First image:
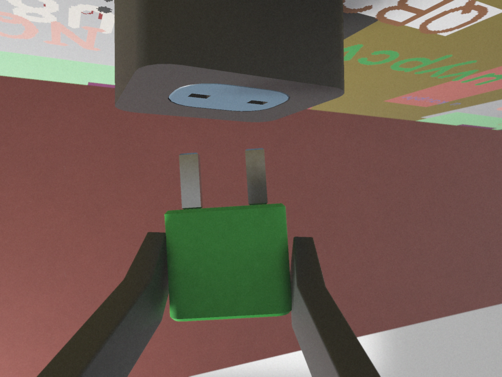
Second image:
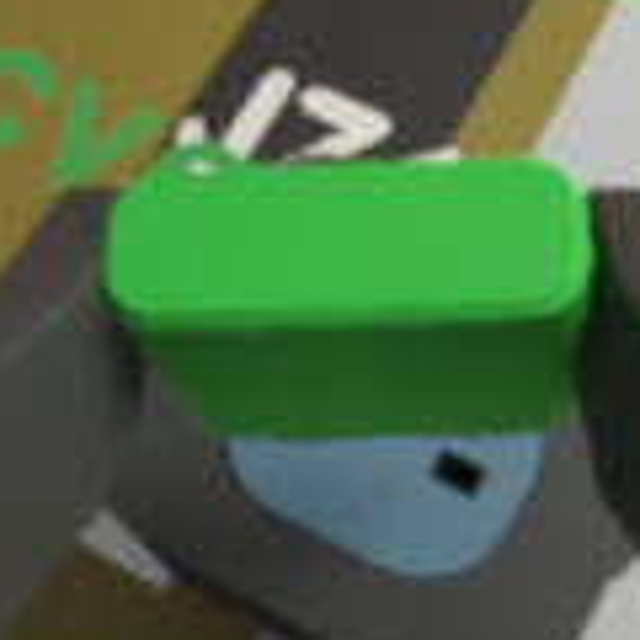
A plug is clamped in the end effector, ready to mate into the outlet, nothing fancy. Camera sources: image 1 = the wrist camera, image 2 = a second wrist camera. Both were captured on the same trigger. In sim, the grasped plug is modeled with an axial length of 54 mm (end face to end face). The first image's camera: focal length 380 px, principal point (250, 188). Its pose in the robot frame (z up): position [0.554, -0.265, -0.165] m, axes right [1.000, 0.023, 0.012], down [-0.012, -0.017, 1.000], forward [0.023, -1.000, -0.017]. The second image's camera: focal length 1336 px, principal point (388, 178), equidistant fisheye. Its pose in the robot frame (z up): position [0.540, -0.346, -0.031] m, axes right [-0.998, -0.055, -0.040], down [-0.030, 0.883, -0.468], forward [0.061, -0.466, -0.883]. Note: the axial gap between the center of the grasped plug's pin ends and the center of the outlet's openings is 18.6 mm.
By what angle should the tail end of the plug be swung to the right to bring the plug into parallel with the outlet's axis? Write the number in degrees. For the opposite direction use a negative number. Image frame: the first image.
-3

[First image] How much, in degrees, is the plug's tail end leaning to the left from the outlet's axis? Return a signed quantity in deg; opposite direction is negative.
-3

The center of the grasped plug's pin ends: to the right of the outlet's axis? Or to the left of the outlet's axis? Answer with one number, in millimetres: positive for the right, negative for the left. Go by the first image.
-2.8

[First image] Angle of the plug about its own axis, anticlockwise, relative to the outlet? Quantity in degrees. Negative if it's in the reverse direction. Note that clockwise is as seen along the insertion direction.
29

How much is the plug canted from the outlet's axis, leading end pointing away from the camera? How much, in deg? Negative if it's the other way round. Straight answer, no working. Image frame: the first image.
1

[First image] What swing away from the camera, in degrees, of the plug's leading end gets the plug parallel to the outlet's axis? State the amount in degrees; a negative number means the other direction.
-1

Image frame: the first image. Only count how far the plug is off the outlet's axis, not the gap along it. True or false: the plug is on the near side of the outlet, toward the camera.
True

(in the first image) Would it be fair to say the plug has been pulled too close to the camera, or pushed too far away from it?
pulled
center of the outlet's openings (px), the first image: (229, 99)
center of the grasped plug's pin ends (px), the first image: (221, 151)
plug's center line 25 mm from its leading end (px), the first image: (226, 226)
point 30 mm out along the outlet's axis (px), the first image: (230, 185)
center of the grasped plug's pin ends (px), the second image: (396, 425)
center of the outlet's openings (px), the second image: (383, 435)
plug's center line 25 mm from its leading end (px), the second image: (374, 355)
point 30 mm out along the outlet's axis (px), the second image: (371, 356)
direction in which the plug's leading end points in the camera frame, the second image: [0.09, 0.45, 0.89]
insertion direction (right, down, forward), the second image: [0.04, 0.47, 0.88]
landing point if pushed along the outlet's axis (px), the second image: (401, 468)
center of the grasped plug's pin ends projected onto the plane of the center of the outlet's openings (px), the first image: (221, 96)

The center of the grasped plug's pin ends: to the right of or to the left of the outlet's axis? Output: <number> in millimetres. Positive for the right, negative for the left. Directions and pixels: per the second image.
1.7

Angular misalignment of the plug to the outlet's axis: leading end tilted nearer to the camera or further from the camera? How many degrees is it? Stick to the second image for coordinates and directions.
1 degree further

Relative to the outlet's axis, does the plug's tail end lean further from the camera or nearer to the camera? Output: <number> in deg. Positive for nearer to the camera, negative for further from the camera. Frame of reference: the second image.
1
